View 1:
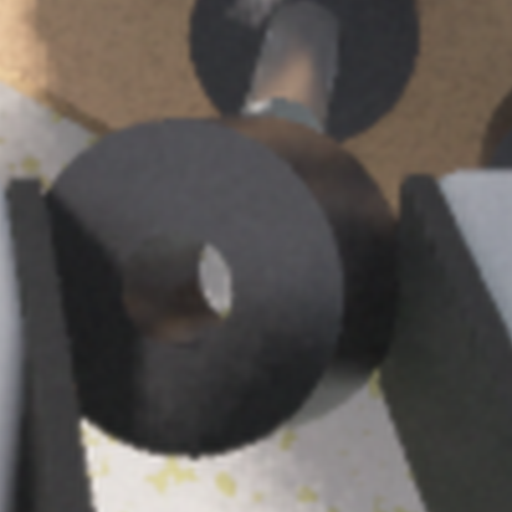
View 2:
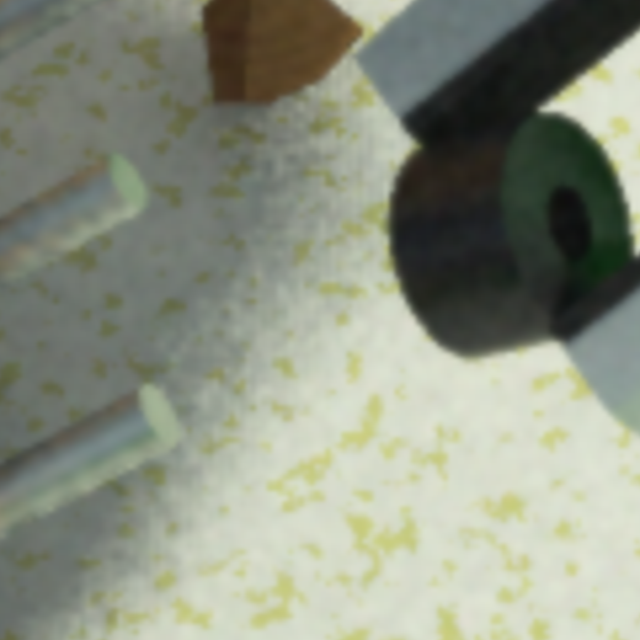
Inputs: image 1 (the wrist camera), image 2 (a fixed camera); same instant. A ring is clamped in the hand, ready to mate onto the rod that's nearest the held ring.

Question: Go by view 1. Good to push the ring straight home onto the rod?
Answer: No. Tilt the ring's tail end 18.0° right and 10.1° to the far side, pivoting on its leading end. Shift the ring 1 mm to the far side. Then guide it straight on.
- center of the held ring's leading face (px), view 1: (251, 272)
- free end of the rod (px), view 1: (279, 138)
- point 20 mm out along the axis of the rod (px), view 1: (263, 207)
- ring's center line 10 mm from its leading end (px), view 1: (200, 284)
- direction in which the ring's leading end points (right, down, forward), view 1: [0.49, -0.05, 0.87]
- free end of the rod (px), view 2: (160, 414)
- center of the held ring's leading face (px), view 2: (454, 251)
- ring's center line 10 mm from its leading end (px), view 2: (533, 231)
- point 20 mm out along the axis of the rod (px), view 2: (315, 330)
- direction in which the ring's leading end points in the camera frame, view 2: [-0.81, 0.12, 0.58]
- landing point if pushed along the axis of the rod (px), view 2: (156, 412)
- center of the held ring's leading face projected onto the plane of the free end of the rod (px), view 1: (283, 131)
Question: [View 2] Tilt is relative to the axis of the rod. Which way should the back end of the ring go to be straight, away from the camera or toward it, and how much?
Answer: Away from the camera, 16.9 degrees.
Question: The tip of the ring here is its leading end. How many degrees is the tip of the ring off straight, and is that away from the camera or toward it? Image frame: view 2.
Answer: 16.9°, away from the camera
